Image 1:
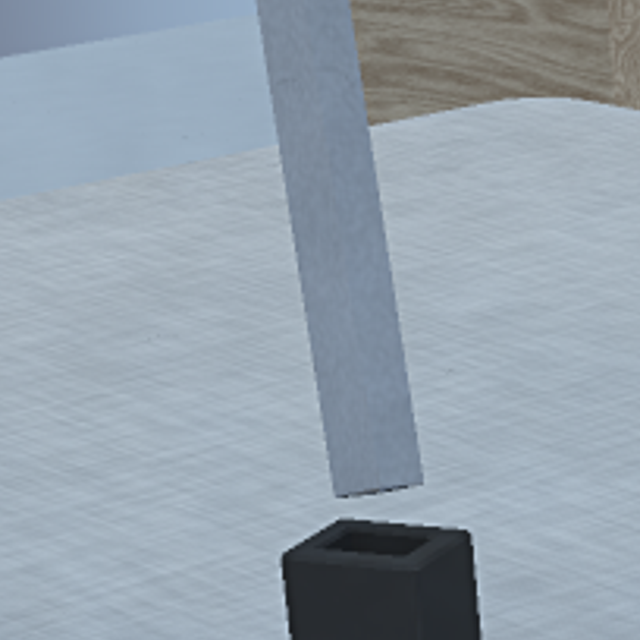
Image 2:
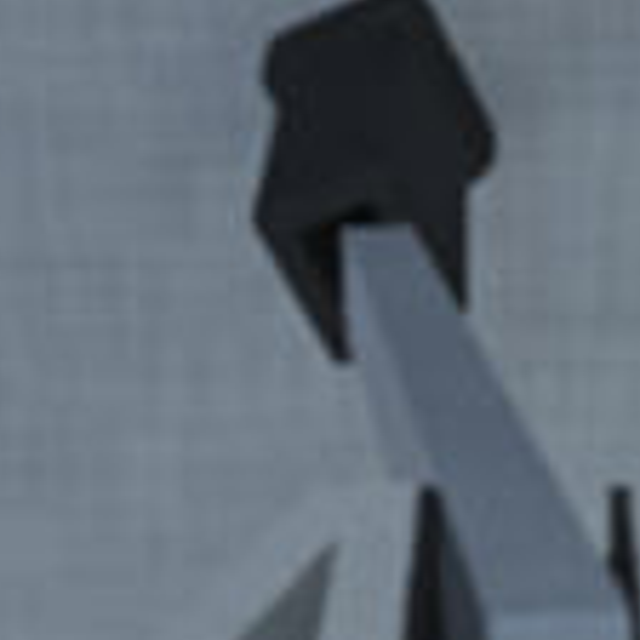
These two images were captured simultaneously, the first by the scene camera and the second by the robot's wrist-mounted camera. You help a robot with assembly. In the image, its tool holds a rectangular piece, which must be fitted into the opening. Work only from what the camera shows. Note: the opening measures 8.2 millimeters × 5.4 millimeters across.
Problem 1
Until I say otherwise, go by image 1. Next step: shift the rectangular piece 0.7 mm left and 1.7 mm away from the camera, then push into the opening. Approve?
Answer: Not yet. That move goes the wrong way. Tilt the rectangular piece's rear end 3° right and 19° toward the camera, pivoting on its tip. Turn it 25° counterclockwise, as seen from its rear end. Shift the rectangular piece 0.7 mm left and 1.7 mm toward the camera. Then slide it straight in.

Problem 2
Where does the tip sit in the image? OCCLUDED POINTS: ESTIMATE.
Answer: (379, 491)

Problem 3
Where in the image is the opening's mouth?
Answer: (376, 541)

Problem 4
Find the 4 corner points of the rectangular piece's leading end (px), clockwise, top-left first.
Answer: (334, 499), (381, 489), (424, 484), (377, 494)

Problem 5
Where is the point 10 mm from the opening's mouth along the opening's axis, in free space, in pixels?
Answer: (364, 426)

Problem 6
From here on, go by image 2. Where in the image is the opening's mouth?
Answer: (359, 267)

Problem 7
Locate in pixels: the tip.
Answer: (379, 281)

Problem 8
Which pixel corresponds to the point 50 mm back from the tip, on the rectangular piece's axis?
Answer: (483, 535)

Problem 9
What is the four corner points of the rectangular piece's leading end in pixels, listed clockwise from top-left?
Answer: (343, 229), (410, 225), (414, 333), (347, 337)

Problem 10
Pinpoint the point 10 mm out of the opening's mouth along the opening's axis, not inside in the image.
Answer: (349, 345)

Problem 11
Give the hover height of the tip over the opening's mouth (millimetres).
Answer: 3.8 mm

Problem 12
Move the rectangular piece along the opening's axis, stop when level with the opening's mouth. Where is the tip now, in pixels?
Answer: (382, 254)

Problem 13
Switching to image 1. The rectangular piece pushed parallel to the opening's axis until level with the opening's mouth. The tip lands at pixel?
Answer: (383, 534)
